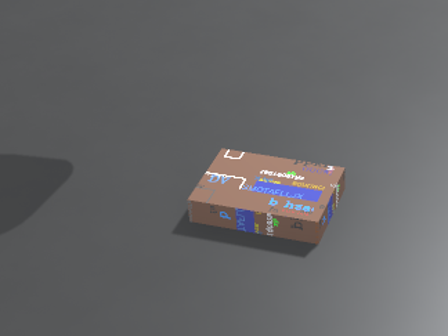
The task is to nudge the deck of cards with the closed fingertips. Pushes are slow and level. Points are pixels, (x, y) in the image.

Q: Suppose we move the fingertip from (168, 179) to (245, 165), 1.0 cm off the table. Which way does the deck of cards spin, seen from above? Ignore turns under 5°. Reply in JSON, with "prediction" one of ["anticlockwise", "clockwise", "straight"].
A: {"prediction": "clockwise"}
